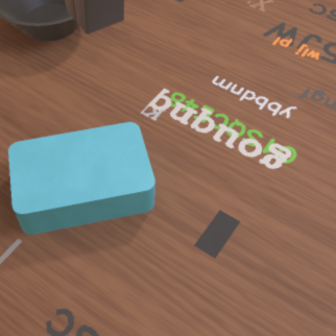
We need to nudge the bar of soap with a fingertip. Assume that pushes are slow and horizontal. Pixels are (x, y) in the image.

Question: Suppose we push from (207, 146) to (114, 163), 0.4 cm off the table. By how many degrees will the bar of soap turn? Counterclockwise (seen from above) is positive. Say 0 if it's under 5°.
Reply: 16
